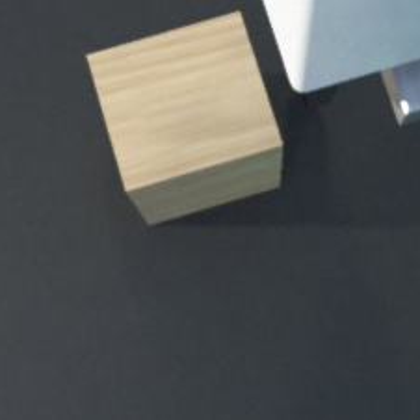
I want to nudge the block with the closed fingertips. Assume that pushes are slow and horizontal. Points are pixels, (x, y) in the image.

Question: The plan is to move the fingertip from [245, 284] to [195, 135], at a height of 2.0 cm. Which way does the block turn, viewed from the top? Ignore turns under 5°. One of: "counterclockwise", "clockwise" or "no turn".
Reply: no turn
